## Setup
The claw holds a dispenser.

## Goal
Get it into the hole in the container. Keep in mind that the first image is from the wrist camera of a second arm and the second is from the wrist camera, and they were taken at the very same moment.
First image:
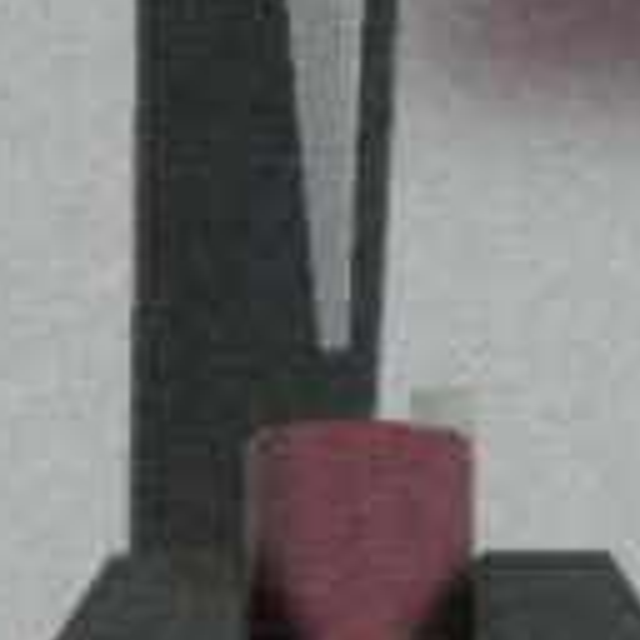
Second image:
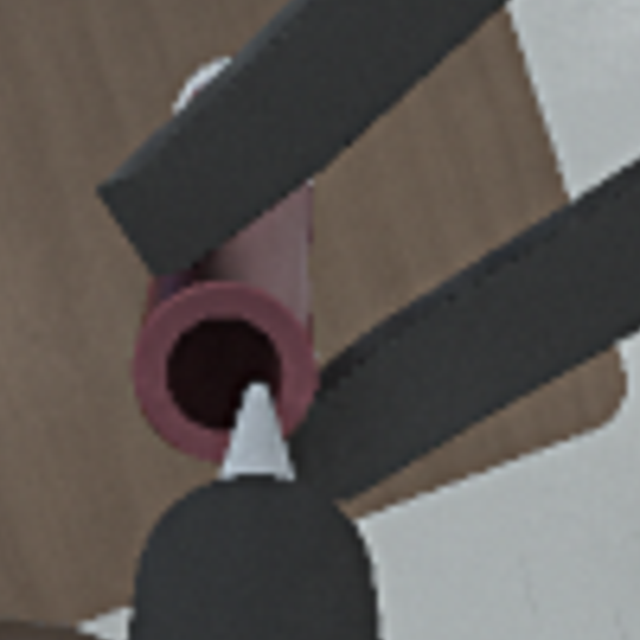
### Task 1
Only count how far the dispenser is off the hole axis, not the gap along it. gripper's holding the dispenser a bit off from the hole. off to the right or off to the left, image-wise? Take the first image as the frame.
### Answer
to the left
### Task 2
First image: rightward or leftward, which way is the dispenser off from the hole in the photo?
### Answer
leftward
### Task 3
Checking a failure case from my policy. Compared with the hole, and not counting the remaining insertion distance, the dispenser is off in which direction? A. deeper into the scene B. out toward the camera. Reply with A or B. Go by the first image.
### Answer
B
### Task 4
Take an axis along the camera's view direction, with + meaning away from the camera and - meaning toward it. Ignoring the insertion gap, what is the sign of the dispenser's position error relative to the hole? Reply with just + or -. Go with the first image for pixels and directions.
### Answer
-
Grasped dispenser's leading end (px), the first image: (333, 348)
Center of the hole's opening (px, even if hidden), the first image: (360, 440)
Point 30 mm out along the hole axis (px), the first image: (358, 42)
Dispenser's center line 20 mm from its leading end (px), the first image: (327, 81)
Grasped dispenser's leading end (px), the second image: (258, 394)
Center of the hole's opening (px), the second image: (224, 374)
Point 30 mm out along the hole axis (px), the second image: (219, 456)
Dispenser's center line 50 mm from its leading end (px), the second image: (255, 570)
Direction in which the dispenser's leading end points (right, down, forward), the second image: [-0.05, -0.38, 0.93]
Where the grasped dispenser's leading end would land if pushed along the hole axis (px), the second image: (258, 378)
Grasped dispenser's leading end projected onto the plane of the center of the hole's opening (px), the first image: (334, 434)
